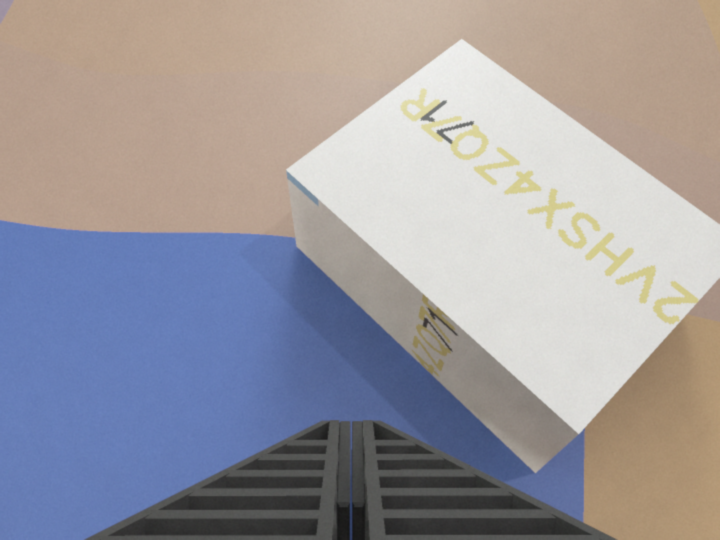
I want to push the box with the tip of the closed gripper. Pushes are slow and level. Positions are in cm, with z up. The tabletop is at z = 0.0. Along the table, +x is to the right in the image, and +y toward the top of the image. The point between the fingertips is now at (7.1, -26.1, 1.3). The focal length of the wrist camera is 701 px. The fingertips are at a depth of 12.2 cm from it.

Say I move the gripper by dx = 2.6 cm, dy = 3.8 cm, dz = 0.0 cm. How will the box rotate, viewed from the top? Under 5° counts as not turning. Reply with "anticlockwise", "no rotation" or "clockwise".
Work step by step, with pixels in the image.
The push goes from (351, 449) to (484, 260).
In the image, it goes mostly up.
The center of mass is at (496, 245). Projected to the push's height, it's at (495, 250).
The push's line passes through the center of mass.
Pushing up, through the center of mass, slides it with almost no turn.
Answer: no rotation
